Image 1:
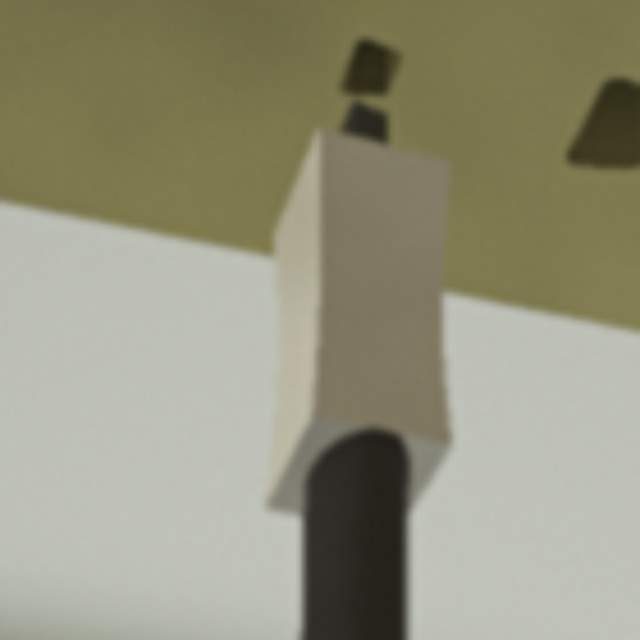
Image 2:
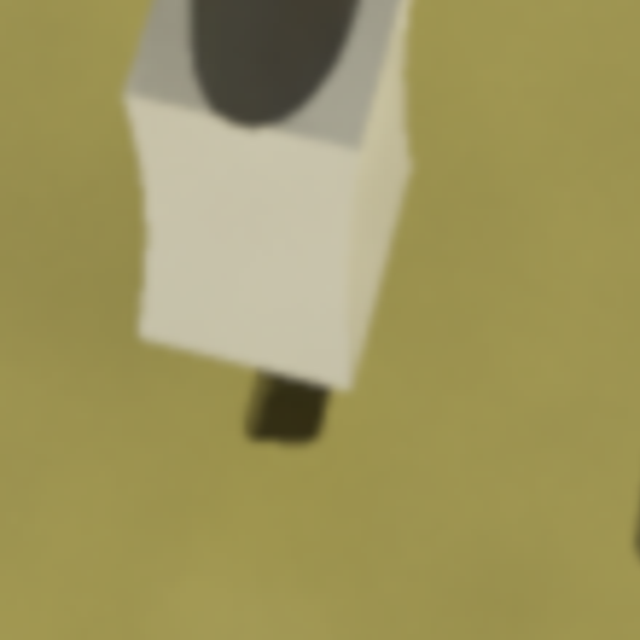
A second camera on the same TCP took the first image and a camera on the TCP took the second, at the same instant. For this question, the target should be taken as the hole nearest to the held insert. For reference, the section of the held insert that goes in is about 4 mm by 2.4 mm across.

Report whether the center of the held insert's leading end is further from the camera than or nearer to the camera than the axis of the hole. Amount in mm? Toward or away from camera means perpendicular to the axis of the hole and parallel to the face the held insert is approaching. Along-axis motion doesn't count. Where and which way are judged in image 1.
1.0 mm nearer

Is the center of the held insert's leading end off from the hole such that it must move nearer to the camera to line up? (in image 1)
No
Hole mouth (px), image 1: [371, 70]
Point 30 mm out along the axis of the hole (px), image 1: [365, 497]
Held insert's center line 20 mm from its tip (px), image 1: [357, 413]
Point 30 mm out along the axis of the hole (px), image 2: [294, 19]
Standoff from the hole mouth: 5.3 mm
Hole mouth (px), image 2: [290, 393]
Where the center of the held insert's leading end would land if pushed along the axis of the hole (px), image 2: [275, 370]
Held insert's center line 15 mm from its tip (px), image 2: [276, 129]
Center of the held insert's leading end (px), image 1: [361, 127]
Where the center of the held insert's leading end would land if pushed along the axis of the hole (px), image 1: [363, 57]
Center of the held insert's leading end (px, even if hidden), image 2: [275, 312]

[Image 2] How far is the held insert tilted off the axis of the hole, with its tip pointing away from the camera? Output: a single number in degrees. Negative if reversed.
0
